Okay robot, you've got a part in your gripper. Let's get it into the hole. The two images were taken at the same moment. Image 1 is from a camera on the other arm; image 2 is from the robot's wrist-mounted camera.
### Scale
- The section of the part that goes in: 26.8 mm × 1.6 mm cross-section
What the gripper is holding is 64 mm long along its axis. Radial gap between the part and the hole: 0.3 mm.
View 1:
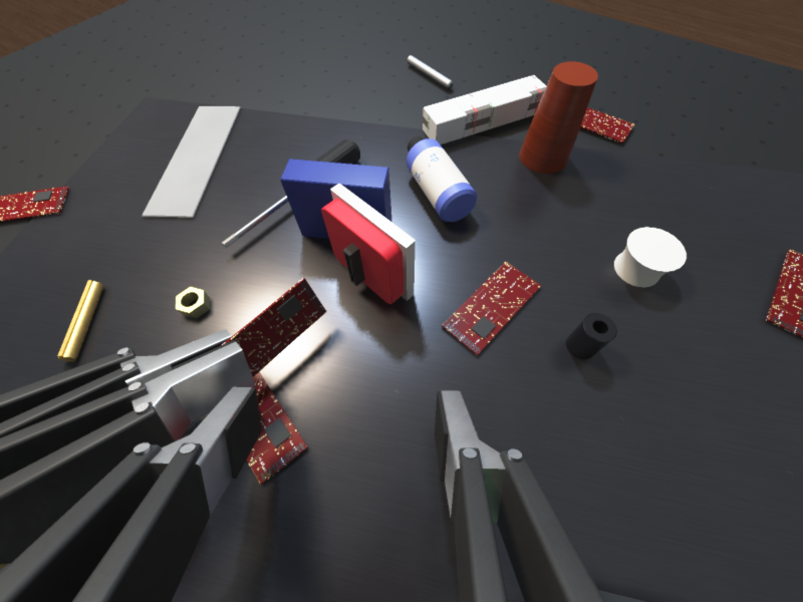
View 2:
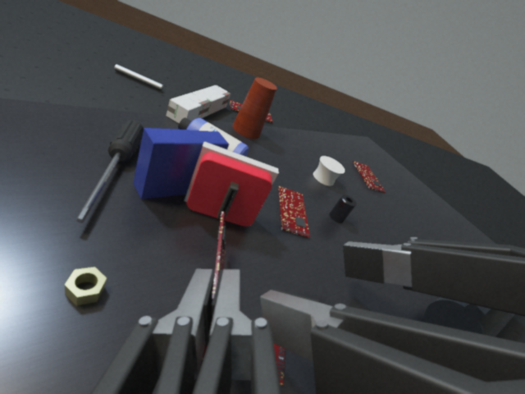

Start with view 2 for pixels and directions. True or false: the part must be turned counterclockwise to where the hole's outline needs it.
False
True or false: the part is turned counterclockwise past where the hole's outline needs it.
True
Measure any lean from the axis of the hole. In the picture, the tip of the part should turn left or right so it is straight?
right
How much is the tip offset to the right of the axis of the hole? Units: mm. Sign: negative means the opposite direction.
0.2
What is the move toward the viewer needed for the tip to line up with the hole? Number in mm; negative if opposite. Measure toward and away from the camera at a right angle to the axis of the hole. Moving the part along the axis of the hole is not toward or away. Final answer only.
-1.0
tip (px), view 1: (315, 295)
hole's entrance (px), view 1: (350, 269)
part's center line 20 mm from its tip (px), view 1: (287, 319)
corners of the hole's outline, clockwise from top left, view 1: (345, 253), (347, 256), (354, 283), (352, 281)
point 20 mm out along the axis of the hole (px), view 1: (323, 290)
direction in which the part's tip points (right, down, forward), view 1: [0.67, -0.65, 0.35]
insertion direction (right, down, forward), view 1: [0.70, -0.63, 0.33]
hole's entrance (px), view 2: (227, 204)
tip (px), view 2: (224, 226)
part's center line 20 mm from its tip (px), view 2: (222, 249)
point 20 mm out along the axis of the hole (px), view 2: (224, 222)
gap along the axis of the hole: 24.9 mm
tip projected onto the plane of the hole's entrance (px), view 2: (227, 203)
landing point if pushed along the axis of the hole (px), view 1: (349, 268)
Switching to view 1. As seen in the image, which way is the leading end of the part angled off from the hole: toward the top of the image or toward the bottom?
top
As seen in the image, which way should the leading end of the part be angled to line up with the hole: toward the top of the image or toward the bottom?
bottom
